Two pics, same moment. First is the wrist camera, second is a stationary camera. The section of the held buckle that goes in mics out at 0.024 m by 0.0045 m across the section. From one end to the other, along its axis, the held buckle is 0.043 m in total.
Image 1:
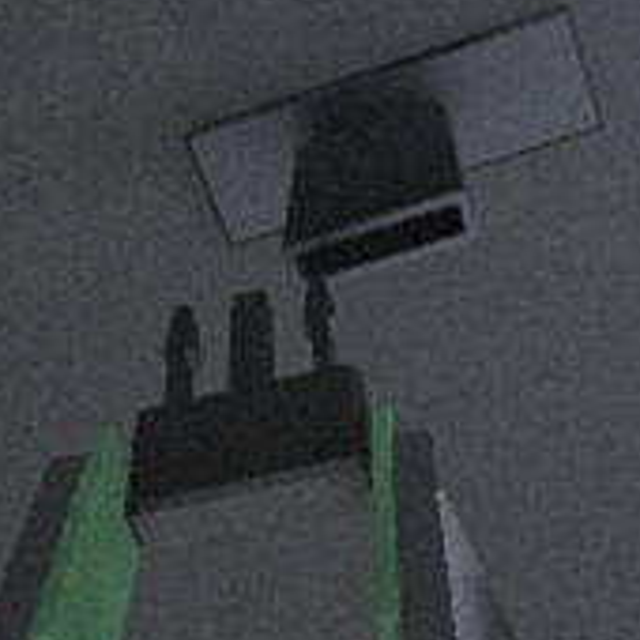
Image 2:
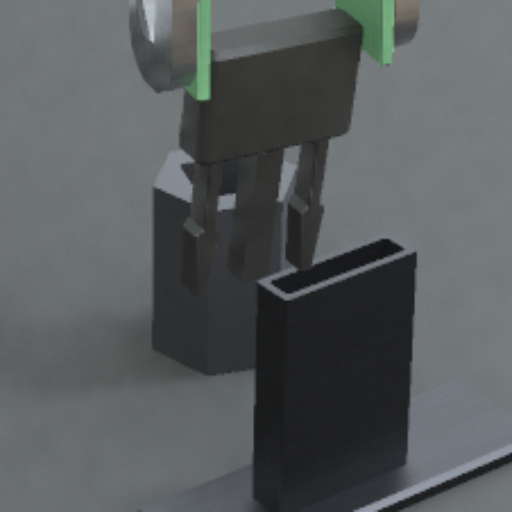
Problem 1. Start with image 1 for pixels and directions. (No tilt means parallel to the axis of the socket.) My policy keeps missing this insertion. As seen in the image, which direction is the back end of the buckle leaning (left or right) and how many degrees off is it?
Right, 5 degrees
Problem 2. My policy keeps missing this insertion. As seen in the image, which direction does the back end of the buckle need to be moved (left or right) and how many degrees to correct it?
Left, 5 degrees
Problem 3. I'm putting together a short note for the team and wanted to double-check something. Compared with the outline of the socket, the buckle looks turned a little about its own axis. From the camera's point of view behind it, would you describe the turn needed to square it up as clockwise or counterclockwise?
Counterclockwise
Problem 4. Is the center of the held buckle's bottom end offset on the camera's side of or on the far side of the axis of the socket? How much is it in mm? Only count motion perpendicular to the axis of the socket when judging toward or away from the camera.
far side, 8 mm
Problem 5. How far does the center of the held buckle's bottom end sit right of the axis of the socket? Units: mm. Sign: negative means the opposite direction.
-17
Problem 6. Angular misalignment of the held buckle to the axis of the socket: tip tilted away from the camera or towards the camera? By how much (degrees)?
towards, 3 degrees
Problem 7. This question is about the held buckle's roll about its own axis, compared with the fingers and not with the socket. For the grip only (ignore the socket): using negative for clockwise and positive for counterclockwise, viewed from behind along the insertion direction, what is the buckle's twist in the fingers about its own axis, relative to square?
7°
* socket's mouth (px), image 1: [380, 243]
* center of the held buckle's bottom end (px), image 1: [252, 303]
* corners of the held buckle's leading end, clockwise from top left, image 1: [173, 307], [323, 272], [331, 298], [183, 333]
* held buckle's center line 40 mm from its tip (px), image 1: [251, 492]
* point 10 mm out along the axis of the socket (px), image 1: [381, 275]
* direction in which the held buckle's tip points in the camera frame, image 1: [-0.12, -0.41, 0.90]
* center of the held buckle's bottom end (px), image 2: [246, 275]
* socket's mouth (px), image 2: [337, 265]
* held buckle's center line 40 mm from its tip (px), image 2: [276, 48]
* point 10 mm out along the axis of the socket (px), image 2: [339, 210]
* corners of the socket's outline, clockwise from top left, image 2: [268, 282], [386, 237], [406, 249], [287, 294]
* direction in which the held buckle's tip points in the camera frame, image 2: [-0.09, 0.86, 0.50]
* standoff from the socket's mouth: 5 mm
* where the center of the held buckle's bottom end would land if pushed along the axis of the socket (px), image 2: [246, 302]
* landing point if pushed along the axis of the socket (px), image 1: [255, 287]
